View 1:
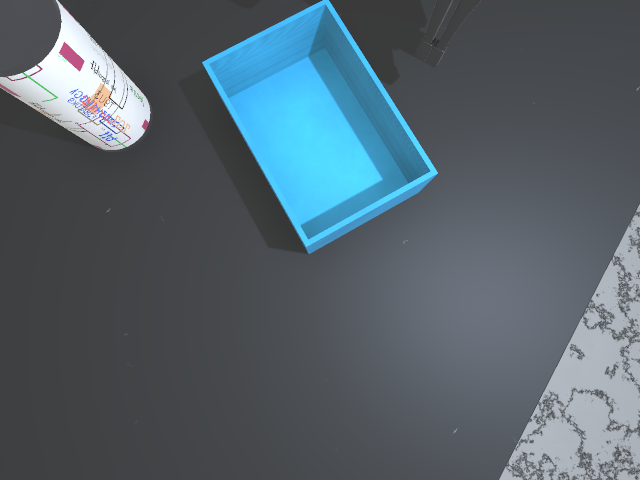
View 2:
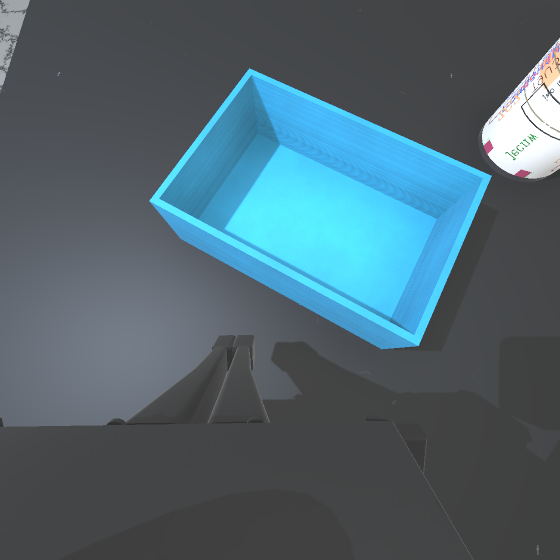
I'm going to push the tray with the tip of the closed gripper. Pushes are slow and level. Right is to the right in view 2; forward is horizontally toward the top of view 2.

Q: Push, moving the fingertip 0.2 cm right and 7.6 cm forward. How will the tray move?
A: It slides, and turns clockwise by about 15° (seen from above).
